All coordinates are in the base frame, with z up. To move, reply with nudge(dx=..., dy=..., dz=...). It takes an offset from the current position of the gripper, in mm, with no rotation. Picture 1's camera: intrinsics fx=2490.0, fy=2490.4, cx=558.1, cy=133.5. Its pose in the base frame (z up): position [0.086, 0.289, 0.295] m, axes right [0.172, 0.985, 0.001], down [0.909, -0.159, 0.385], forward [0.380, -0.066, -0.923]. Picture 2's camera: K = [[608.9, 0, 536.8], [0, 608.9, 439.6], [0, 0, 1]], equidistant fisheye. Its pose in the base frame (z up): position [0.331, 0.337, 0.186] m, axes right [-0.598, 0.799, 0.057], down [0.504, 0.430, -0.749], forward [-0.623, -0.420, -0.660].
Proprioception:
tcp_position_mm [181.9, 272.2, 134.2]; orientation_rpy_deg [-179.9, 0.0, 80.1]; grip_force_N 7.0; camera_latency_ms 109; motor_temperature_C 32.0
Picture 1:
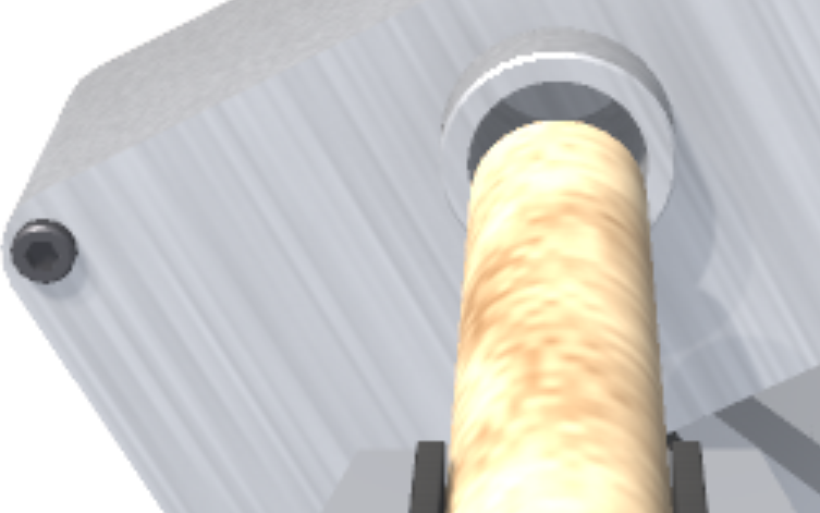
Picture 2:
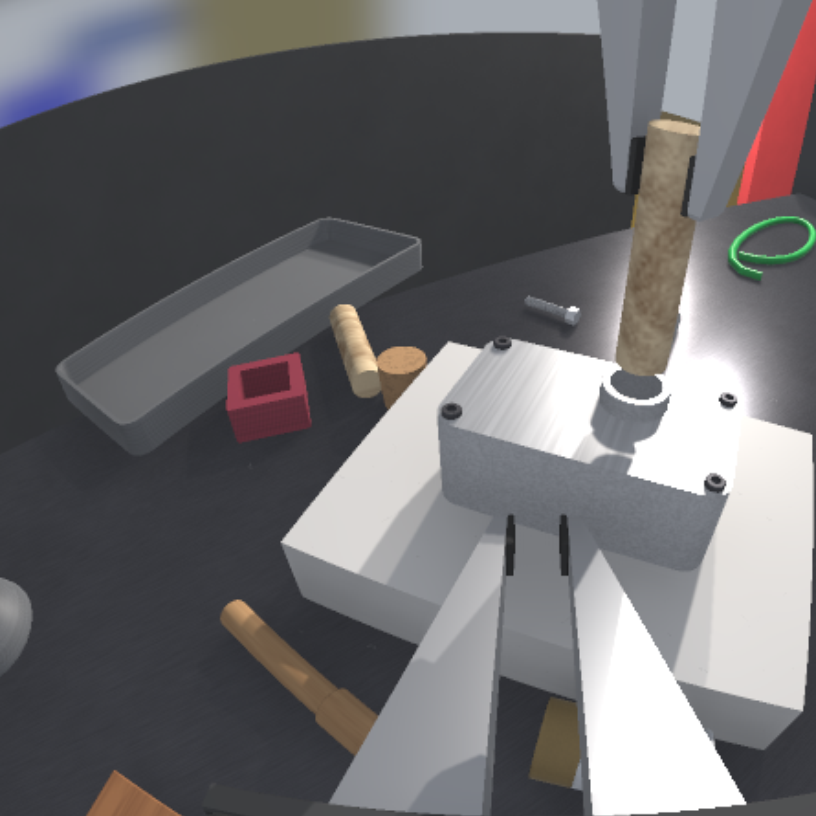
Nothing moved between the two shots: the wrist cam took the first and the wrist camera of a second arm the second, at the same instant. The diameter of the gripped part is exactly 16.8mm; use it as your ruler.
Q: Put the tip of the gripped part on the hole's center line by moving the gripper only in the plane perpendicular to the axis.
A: nudge(dx=0.0, dy=0.0, dz=0.0)

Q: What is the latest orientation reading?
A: [-179.9, 0.0, 80.1]
